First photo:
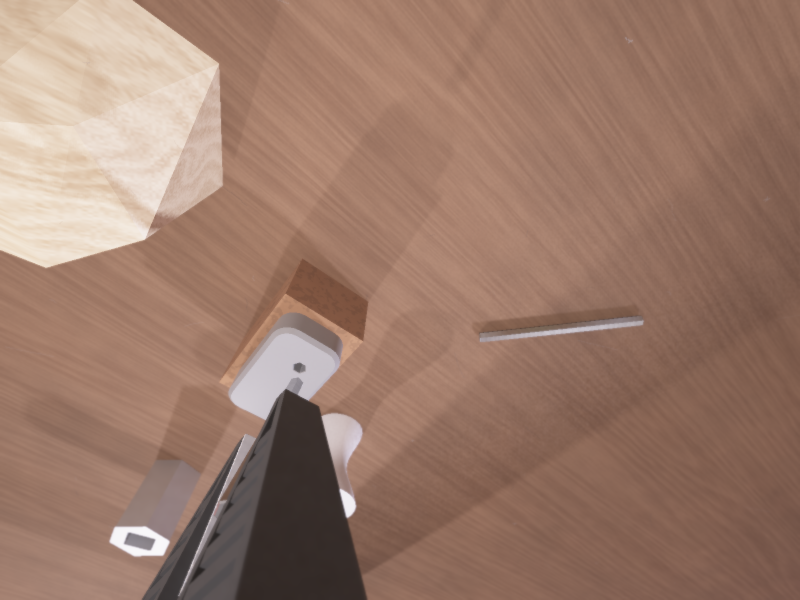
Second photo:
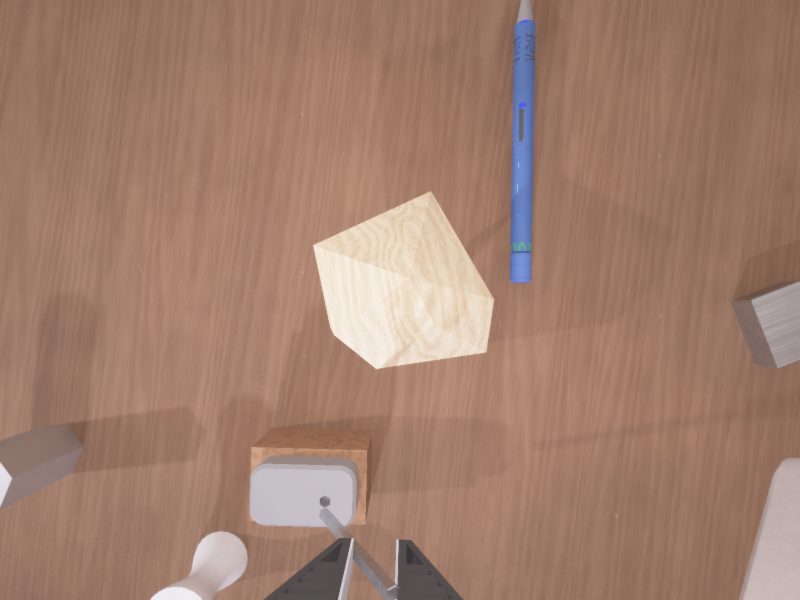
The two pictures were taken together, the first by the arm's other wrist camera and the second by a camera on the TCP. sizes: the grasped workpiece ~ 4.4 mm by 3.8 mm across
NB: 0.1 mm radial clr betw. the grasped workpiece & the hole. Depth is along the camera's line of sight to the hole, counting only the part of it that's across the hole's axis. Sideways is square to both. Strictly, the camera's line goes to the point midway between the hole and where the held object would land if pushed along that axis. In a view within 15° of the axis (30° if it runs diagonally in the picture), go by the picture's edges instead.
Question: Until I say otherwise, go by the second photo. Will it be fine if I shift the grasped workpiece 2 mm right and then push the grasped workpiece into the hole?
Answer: Not yet. That move goes the wrong way. Swing the grasped workpiece's back end 19° left and 20° away from the camera, pivoting on its tip. Twist it 16° counterclockwise, as seen from its back end. Shift the grasped workpiece 2 mm left. Then guide it straight in.
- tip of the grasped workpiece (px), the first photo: (296, 383)
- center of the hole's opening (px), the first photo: (299, 368)
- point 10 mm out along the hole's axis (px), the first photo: (292, 389)
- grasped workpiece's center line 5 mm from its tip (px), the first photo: (293, 388)
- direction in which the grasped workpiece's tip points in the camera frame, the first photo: [-0.10, -0.08, 0.99]
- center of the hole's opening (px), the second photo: (324, 501)
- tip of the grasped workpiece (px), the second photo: (324, 513)
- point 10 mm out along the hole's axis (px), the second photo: (319, 515)
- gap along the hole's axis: 9 mm
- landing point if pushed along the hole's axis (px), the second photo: (328, 502)
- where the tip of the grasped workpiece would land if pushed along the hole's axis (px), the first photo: (302, 365)
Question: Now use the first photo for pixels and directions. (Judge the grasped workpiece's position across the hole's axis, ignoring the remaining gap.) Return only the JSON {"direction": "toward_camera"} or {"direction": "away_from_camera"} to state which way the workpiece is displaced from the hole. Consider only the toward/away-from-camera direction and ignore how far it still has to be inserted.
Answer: {"direction": "toward_camera"}
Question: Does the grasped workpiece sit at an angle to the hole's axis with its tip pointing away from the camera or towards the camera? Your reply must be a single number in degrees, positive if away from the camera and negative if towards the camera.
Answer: 27
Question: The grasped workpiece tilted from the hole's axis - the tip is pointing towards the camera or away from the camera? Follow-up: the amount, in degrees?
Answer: away, 27°
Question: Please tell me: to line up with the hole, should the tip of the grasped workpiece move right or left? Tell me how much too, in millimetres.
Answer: left, 1 mm
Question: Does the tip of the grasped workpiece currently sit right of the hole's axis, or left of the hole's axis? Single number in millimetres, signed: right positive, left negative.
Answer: 1
